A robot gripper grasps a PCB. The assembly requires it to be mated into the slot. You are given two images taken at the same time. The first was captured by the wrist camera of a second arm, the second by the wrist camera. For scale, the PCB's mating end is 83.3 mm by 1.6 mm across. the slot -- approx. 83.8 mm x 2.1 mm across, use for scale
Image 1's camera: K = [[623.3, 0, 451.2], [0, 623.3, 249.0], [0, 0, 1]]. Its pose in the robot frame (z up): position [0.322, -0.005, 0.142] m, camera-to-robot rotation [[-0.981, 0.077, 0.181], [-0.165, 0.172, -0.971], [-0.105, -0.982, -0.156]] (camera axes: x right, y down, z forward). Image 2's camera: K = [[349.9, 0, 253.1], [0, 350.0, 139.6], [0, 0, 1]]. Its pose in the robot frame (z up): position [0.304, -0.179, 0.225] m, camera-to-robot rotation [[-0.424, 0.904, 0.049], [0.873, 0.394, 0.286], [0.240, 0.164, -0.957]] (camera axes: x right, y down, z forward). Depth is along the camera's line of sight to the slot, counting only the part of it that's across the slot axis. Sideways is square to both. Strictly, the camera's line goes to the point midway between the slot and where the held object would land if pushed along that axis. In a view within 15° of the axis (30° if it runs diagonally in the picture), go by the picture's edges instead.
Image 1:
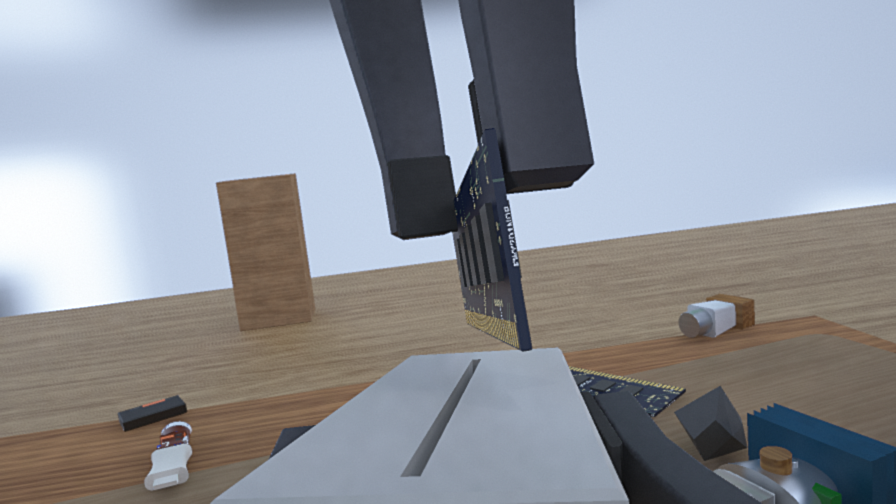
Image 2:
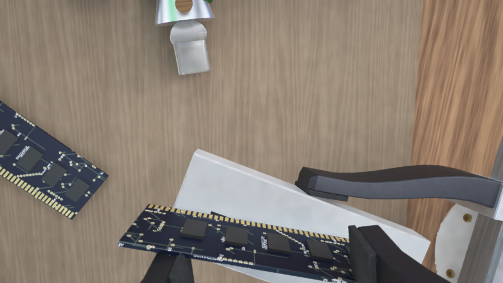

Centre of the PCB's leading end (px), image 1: (489, 333)
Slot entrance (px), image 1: (456, 394)
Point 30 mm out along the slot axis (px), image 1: (444, 214)
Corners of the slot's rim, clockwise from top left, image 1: (471, 360), (480, 359), (423, 471), (402, 472)
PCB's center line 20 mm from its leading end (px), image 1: (473, 236)
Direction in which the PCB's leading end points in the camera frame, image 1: [0.16, 0.99, -0.06]
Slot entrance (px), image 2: (307, 248)
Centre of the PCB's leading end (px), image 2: (259, 224)
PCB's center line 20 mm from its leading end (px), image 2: (261, 249)
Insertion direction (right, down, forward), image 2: [-0.06, -0.08, 1.00]
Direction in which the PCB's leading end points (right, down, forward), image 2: [-0.02, -0.16, 0.99]
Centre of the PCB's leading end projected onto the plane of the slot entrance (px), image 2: (257, 218)
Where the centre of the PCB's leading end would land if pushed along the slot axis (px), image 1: (491, 370)
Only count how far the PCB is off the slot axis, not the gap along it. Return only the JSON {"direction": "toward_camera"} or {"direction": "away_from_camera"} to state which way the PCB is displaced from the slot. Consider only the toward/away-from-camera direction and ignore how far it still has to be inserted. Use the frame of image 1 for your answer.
{"direction": "away_from_camera"}
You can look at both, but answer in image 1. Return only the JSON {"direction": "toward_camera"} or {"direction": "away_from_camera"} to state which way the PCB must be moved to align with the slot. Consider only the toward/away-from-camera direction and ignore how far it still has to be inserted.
{"direction": "toward_camera"}
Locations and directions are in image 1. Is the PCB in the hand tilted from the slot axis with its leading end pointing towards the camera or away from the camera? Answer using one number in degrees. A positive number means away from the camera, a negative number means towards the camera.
-0.9
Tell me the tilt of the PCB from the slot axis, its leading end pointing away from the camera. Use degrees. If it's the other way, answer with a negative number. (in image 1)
-0.9
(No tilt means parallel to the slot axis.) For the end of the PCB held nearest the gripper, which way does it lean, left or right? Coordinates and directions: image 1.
left
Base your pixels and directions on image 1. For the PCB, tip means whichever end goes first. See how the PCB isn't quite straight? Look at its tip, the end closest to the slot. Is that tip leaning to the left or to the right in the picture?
Right
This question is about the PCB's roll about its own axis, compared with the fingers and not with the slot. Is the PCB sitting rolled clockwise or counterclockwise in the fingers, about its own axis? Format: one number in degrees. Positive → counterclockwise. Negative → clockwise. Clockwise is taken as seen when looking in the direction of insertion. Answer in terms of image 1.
-17.0
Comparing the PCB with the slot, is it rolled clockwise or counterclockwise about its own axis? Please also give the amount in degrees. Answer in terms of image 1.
10.7° counterclockwise
